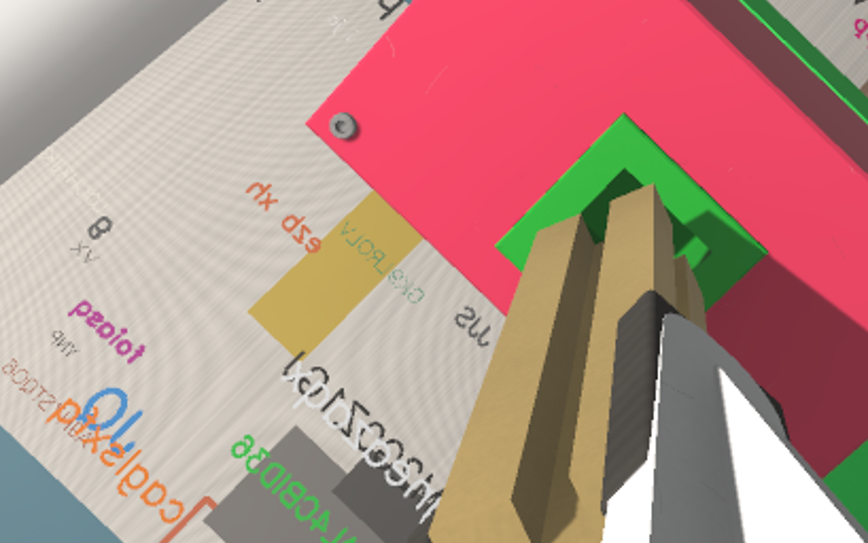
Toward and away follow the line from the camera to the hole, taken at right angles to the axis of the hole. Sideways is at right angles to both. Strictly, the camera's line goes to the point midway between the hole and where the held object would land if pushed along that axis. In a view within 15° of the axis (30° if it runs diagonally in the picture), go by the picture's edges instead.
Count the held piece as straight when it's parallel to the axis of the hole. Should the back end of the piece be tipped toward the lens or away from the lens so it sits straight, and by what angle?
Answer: Away from the lens, 8°
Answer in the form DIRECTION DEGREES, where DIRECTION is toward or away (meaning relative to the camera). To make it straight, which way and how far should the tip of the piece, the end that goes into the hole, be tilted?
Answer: toward 8
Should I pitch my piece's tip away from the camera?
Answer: No.
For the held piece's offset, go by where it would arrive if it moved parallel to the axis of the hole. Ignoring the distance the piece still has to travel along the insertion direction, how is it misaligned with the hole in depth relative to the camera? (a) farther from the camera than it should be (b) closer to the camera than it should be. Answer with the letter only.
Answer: b
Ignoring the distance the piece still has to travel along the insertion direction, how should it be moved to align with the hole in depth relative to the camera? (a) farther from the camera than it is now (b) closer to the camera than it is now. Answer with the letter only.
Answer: a
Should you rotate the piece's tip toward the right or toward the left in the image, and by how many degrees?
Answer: Toward the right, 7°
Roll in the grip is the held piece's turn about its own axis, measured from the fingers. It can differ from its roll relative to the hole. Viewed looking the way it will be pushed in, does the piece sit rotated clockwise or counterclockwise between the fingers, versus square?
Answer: clockwise
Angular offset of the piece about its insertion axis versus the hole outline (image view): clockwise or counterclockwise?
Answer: clockwise
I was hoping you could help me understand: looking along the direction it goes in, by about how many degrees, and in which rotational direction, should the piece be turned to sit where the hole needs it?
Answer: 24° counterclockwise
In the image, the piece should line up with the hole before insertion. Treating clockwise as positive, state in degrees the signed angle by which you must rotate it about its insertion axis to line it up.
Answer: -24°
